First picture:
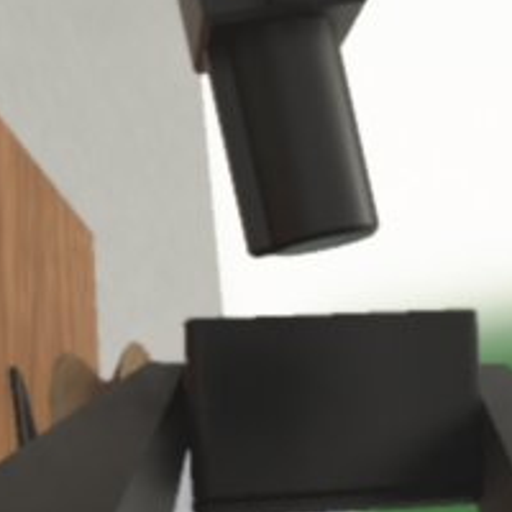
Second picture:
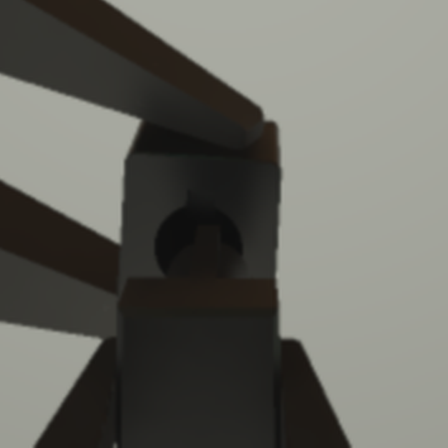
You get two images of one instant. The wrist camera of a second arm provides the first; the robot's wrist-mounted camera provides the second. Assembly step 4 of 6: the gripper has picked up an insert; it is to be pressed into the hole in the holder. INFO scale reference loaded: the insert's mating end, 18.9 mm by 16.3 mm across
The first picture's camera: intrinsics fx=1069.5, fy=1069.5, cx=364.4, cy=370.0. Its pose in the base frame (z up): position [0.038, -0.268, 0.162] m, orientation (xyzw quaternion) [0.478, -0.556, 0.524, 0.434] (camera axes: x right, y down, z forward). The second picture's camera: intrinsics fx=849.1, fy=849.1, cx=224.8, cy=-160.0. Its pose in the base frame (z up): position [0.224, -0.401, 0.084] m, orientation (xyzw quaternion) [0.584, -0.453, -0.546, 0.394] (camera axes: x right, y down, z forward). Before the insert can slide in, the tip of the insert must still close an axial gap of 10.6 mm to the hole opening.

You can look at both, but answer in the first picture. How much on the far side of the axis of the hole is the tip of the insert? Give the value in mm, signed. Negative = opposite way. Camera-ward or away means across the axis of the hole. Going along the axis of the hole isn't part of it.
3
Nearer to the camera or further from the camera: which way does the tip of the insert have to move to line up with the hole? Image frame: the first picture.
nearer
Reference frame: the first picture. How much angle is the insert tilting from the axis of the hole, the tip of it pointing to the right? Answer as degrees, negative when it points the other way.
10
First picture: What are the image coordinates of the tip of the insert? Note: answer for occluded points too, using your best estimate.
(325, 245)
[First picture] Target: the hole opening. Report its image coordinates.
(321, 320)
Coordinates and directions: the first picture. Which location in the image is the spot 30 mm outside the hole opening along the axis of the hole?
(311, 100)
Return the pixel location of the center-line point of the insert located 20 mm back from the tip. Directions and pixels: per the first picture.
(294, 104)
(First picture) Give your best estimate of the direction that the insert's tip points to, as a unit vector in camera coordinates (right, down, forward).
[0.22, 0.98, 0.00]
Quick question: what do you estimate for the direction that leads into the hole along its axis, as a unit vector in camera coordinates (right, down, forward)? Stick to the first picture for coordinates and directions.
[0.04, 1.00, -0.01]
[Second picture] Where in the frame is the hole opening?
(198, 248)
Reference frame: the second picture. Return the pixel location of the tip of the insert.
(208, 285)
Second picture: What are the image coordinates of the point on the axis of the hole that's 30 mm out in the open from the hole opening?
(184, 340)
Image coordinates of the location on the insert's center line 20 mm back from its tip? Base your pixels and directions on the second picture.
(204, 330)
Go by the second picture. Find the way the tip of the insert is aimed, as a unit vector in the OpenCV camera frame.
[0.02, 0.15, 0.99]
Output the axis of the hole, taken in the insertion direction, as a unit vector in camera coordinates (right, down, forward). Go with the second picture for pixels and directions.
[0.04, -0.02, 1.00]
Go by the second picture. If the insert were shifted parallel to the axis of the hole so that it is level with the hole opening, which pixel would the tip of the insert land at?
(212, 256)
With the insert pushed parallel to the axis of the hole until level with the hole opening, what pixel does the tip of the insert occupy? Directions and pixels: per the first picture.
(328, 321)
